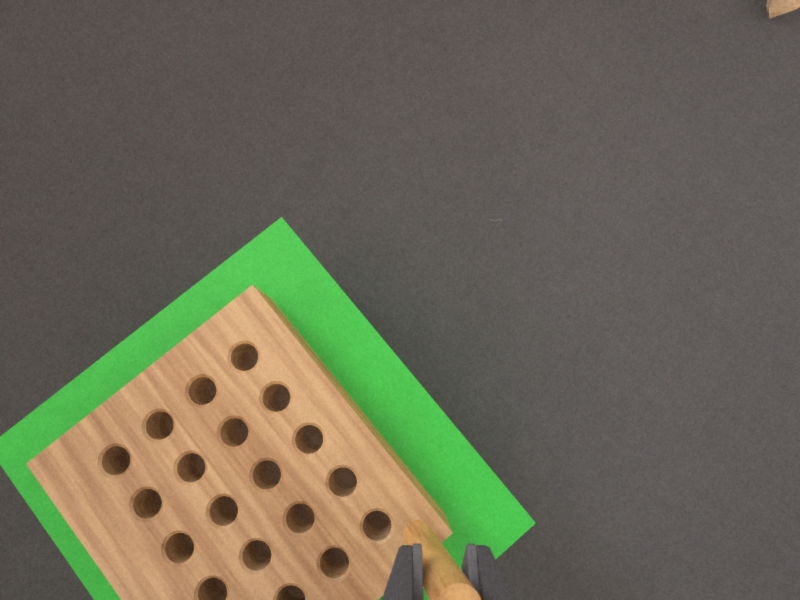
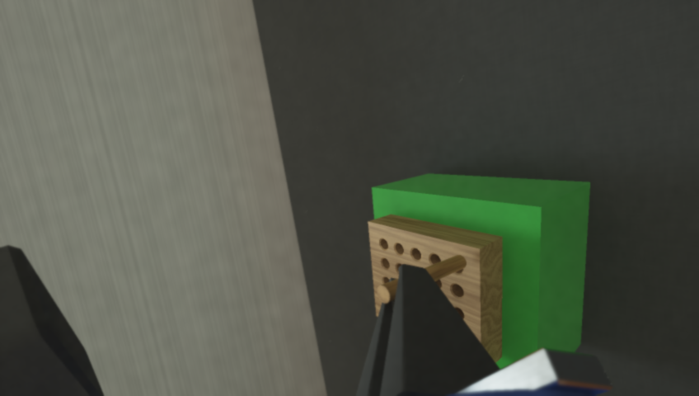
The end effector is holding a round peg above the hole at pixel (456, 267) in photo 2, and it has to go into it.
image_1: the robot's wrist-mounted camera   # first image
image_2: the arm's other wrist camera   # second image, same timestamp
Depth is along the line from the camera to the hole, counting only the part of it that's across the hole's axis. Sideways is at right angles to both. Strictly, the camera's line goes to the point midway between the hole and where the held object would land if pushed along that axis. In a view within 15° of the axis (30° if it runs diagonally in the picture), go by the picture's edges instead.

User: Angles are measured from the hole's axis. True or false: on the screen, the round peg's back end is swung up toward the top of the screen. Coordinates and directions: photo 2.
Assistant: True
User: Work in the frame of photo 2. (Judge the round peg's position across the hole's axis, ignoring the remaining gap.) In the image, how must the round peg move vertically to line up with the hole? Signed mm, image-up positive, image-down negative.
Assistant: -1 mm
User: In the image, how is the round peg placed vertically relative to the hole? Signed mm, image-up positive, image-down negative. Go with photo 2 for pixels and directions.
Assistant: +1 mm
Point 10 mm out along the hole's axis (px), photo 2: [444, 273]
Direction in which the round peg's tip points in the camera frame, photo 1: [-0.08, 0.21, 0.98]
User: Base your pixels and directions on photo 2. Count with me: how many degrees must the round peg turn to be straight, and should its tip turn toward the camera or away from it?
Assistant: 4 degrees, toward the camera.
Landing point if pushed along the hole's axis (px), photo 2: [467, 257]
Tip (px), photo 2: [460, 261]
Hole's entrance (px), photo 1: [376, 526]
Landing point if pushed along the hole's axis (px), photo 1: [416, 528]
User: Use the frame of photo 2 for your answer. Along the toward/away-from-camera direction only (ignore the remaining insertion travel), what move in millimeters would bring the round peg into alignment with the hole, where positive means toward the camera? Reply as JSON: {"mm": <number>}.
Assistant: {"mm": -10}
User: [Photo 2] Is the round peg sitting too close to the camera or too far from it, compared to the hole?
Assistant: Too close
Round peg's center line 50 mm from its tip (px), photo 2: [386, 292]
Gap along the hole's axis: 6 mm
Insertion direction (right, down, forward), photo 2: [0.78, -0.20, 0.59]
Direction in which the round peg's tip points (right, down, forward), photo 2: [0.78, -0.11, 0.62]
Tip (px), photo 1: [417, 535]
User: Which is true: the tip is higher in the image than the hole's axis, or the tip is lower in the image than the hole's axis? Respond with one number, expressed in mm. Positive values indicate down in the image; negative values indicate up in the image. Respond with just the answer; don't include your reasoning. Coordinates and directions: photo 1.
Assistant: 1
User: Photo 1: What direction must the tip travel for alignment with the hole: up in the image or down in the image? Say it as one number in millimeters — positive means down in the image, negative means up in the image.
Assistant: -1
